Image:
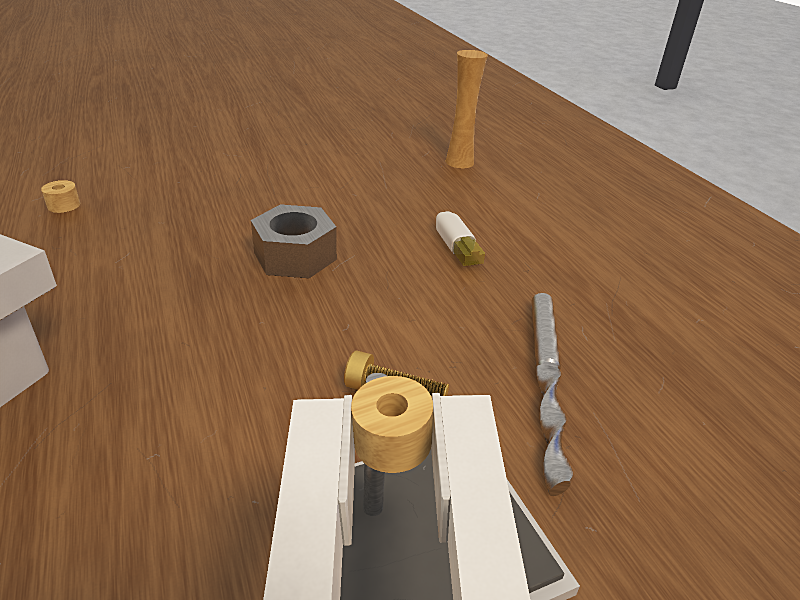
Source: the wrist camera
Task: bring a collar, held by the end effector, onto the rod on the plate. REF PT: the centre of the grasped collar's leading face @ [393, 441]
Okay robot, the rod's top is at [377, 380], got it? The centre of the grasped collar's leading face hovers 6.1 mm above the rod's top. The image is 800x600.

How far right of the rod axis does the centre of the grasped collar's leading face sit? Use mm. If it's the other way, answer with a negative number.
4.4
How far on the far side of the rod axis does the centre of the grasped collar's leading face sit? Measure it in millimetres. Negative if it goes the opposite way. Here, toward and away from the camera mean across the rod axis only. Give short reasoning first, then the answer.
Lower end at [393, 441], rod at [377, 380]
Gap along the axis ≈ 6.1 mm
Pushed straight on, it lands at [391, 459]
Its miss has a component of 77.2 px towards the camera
Scale that way ≈ 3.01 px/mm
Offset = 77.2 / 3.01 = 25.6 mm
Answer: -25.6
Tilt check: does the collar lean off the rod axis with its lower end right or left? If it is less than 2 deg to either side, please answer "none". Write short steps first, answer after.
Lower end at [393, 441]
10 mm back along its center line: [392, 411]
If it were straight, that would be at [395, 410]
The difference has a component of 2.6 px left
At about 4.62 px/mm, that's 2.6 / 4.62 = 0.6 mm
Its top leans asin(0.6 / 10) = 3° that way, so its lower end points right
Answer: Right
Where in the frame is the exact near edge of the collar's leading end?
[392, 473]
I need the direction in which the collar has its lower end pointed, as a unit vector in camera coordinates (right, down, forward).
[0.01, 0.80, 0.60]
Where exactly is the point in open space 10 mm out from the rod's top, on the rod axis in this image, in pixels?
[379, 352]
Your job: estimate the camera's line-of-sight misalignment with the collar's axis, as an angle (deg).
40 deg
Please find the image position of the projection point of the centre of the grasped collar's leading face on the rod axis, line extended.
[378, 363]
